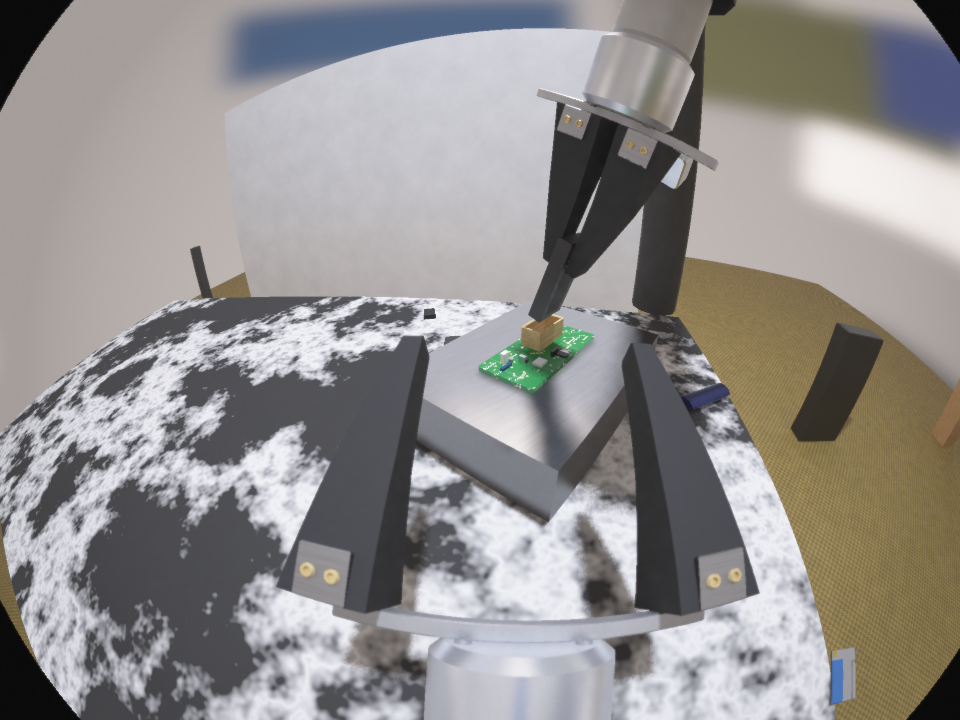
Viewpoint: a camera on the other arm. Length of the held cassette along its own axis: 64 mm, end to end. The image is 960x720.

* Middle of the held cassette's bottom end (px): [544, 313]
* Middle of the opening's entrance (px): [543, 321]
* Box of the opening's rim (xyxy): [524, 313, 561, 331]
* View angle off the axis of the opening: 65.8°
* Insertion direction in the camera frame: [0.01, 0.87, 0.50]
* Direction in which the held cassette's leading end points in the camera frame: [-0.25, 0.70, 0.67]
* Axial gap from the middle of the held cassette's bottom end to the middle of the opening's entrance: 13.0 mm
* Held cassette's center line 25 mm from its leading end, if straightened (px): [545, 281]
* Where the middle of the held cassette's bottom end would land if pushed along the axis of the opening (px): [543, 328]

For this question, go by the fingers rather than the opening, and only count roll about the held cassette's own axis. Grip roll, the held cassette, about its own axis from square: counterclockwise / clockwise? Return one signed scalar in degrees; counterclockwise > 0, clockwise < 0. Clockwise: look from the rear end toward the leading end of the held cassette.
0.0

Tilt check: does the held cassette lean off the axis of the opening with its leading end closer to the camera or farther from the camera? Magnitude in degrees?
11.6° farther

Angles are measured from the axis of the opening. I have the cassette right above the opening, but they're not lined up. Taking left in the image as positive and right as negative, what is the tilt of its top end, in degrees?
-17.0°

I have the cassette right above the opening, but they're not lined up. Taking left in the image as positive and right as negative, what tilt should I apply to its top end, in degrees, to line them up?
17.0°

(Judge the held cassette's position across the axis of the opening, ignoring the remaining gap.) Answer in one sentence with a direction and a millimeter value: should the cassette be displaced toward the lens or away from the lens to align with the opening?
It should be displaced 13.1 mm away from the lens.

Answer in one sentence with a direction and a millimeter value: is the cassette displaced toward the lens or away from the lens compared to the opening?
It is displaced 13.1 mm toward the lens.

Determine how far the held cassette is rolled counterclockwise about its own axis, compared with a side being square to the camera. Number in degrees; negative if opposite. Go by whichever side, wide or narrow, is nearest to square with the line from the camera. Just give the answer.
-21.2
